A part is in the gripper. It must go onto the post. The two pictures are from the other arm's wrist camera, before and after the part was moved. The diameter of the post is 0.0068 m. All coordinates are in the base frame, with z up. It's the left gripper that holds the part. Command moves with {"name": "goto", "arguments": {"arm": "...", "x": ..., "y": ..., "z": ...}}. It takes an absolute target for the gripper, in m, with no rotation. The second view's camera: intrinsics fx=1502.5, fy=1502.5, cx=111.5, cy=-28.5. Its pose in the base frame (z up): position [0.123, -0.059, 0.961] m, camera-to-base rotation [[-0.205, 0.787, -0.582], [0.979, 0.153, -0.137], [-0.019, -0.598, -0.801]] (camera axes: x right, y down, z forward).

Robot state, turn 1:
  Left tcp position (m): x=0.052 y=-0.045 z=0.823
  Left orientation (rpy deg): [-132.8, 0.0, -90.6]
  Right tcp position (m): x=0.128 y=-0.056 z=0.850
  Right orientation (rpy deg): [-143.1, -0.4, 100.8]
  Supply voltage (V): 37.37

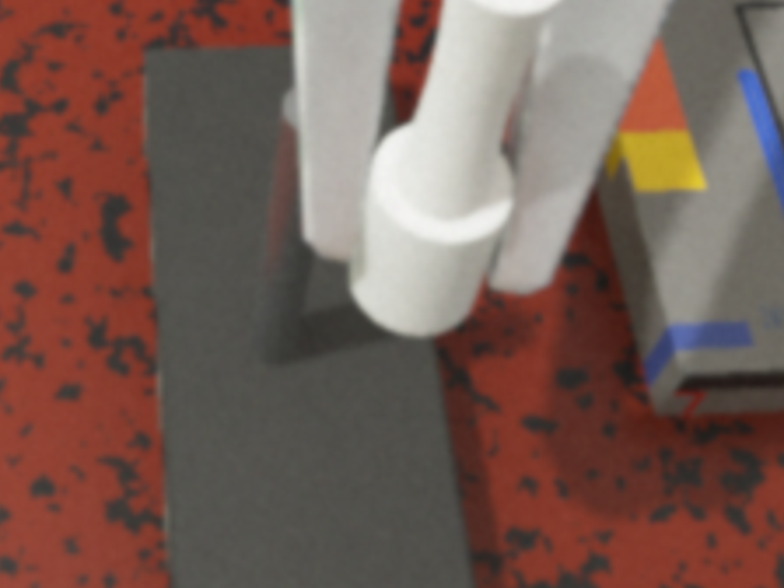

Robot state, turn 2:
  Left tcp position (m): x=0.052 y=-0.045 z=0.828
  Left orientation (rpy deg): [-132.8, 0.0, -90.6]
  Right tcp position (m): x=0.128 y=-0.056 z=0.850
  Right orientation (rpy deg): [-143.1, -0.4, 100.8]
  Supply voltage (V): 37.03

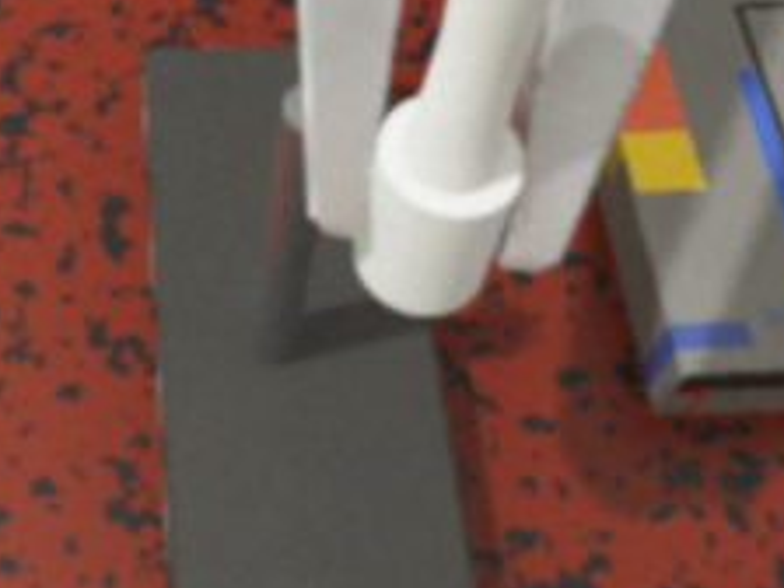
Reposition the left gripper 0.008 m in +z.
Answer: {"name": "goto", "arguments": {"arm": "left", "x": 0.052, "y": -0.045, "z": 0.836}}
